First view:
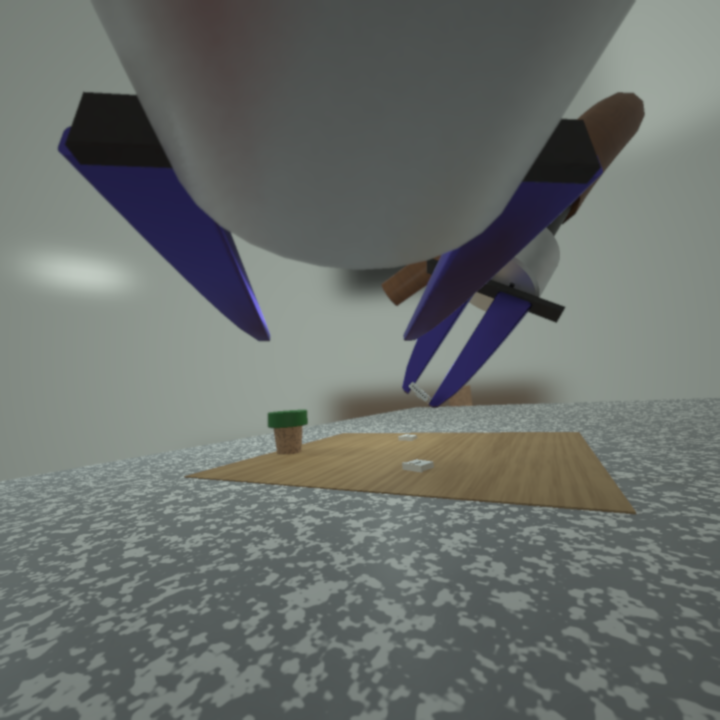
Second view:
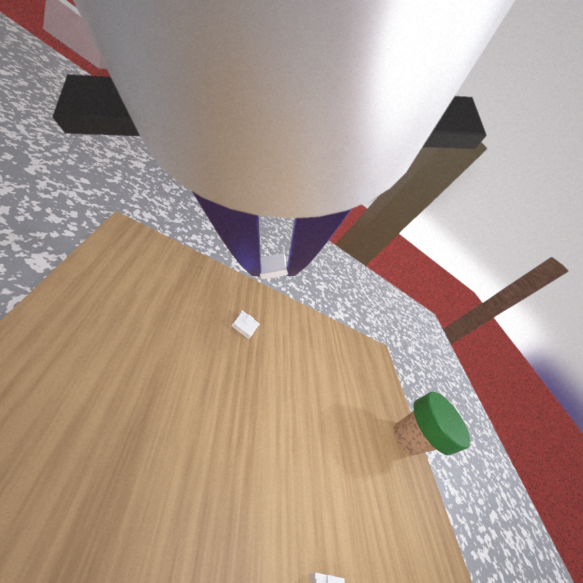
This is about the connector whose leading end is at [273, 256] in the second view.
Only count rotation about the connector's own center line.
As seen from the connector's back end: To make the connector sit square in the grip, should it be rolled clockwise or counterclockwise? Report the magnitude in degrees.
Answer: 14.0 degrees clockwise
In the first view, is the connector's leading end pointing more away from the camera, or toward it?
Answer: toward
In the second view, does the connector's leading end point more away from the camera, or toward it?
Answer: away
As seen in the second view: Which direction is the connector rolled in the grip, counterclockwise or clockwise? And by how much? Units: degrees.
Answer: 14.0 degrees counterclockwise
